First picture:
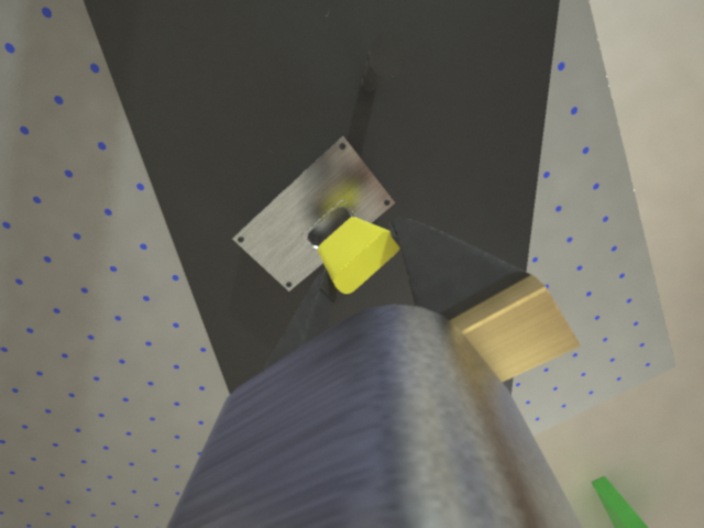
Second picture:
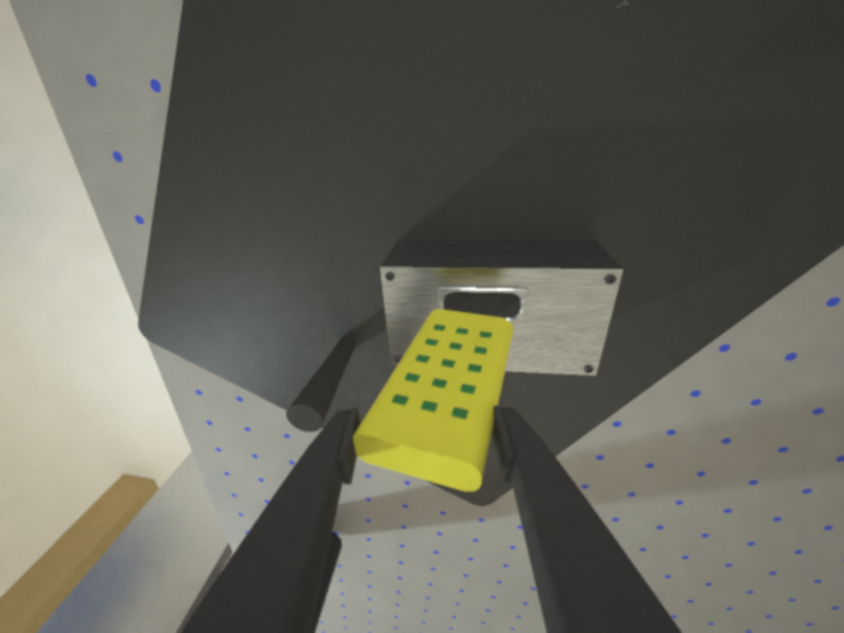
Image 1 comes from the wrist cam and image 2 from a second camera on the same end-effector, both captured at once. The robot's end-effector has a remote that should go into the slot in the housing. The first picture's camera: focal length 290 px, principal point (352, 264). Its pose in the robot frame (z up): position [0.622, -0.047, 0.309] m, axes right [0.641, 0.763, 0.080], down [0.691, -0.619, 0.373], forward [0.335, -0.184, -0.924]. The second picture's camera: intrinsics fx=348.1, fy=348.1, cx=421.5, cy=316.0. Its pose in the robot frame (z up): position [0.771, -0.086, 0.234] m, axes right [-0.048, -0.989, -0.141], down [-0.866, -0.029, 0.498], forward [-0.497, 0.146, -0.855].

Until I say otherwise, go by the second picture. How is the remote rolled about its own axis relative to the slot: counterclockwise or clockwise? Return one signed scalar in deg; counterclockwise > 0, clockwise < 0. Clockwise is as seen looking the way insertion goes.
-1

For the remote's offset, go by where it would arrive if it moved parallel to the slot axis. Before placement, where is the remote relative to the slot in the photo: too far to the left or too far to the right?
It's too far to the left.

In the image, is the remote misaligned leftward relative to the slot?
Yes

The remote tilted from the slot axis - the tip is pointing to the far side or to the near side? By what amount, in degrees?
0°

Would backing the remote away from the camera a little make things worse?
No

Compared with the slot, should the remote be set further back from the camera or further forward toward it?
Further back
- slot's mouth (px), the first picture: (329, 227)
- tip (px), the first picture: (340, 238)
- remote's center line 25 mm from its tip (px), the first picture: (346, 243)
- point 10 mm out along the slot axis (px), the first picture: (329, 230)
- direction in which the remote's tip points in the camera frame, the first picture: [-0.22, -0.24, 0.95]
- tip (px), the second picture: (469, 325)
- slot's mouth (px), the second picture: (481, 306)
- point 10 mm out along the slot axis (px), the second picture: (481, 314)
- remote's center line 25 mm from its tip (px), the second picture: (457, 354)
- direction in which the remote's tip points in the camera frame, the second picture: [0.32, -0.49, 0.81]
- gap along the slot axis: 31 mm
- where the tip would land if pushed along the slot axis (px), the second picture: (471, 297)
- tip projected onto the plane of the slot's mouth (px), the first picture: (338, 228)
